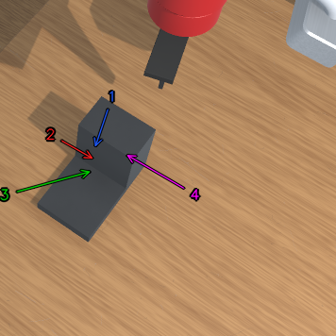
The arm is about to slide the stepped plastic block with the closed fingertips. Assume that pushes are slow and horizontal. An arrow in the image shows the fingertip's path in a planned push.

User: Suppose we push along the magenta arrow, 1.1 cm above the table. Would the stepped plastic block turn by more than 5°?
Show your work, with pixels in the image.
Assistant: The push goes from [183, 188] to [127, 155].
In the image, it goes mostly left.
The center of mass is at [106, 156]. Projected to the push's height, it's at [104, 165].
The push's line passes above the center of mass.
Pushing left, above the center of mass, turns it counterclockwise.
Answer: Yes.
